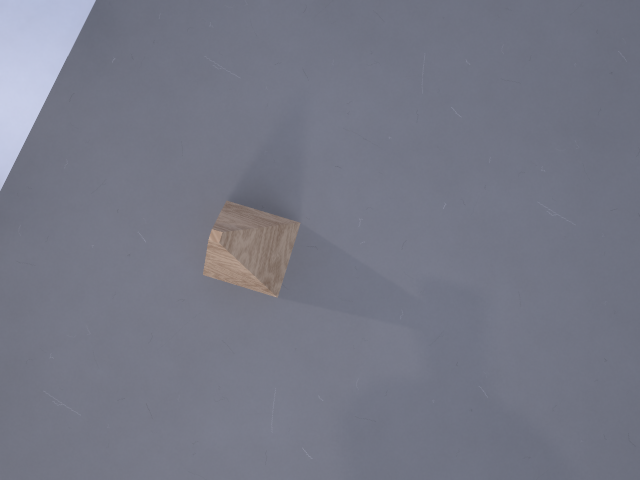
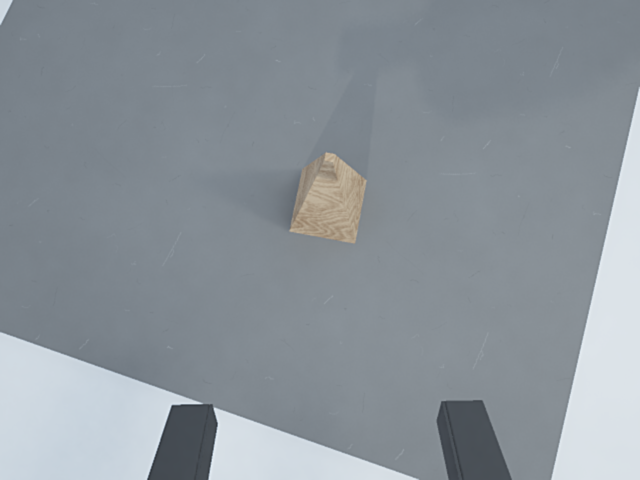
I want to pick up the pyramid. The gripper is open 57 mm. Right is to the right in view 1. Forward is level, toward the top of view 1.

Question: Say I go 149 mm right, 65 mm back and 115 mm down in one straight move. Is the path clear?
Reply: No.
